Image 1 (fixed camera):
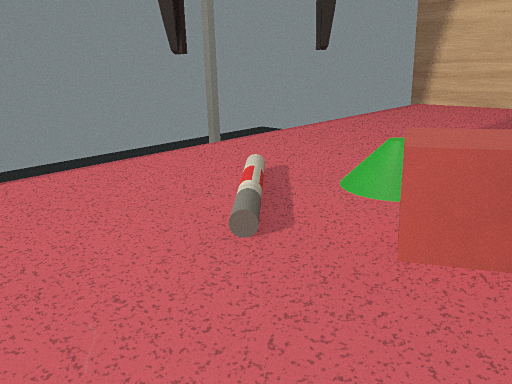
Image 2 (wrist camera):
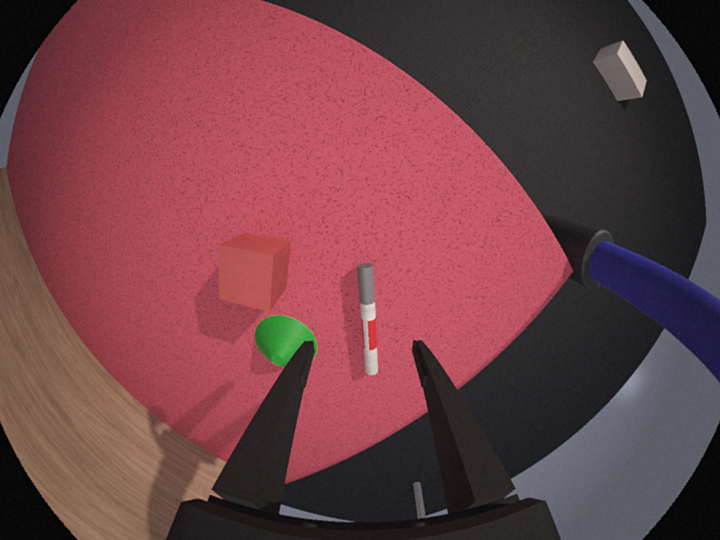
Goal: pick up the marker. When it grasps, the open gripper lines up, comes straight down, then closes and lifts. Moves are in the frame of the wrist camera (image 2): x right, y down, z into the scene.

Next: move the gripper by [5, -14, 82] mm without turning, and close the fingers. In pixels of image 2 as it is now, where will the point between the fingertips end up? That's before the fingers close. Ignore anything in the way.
[366, 310]

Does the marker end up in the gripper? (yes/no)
no

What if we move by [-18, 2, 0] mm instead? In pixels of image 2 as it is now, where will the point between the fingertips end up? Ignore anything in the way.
[339, 349]

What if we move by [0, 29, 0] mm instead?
[363, 381]

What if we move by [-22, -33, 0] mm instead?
[332, 301]

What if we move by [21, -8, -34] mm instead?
[399, 350]
